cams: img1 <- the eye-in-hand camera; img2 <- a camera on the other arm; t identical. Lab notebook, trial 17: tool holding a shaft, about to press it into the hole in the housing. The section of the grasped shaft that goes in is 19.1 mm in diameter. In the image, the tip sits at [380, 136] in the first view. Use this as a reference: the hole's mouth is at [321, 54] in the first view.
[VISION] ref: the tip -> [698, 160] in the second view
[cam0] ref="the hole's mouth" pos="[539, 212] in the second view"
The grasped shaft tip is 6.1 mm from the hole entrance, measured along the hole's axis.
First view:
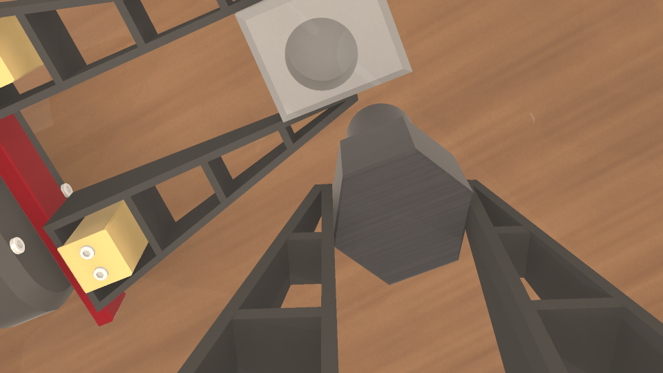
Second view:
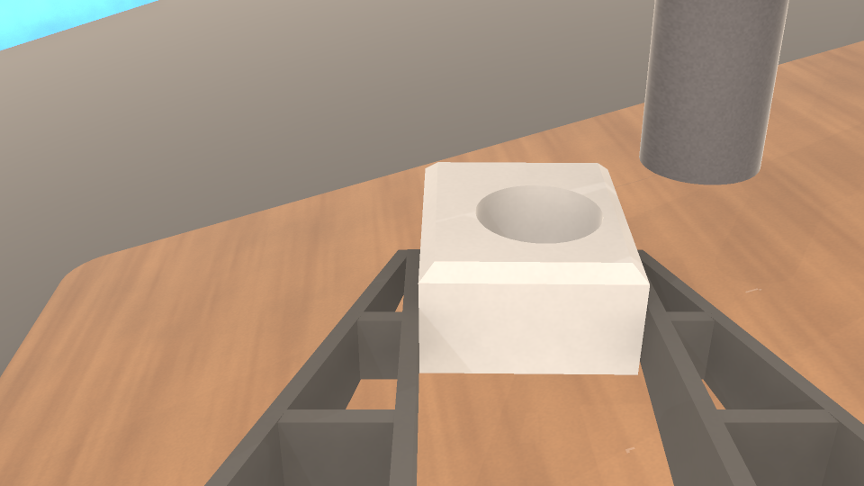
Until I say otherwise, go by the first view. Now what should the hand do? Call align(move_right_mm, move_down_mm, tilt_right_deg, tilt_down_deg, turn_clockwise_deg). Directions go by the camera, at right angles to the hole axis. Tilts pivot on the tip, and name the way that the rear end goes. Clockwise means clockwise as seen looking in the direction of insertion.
align(-16.5, -21.7, 0, 1, 0)
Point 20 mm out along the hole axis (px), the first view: [320, 71]
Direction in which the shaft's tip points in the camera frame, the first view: [-0.02, -0.36, 0.93]
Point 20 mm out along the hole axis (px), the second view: [546, 93]
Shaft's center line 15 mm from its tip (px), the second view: [710, 71]
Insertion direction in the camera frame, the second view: [0.00, 0.87, 0.48]
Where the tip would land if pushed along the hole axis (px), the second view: [693, 194]
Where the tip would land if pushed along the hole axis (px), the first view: [378, 129]
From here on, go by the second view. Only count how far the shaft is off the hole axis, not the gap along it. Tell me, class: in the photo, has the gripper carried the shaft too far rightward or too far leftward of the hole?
It has carried it too far rightward.
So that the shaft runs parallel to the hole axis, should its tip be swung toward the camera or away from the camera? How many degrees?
Away, 1°
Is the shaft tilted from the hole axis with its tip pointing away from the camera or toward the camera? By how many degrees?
Toward, 1°
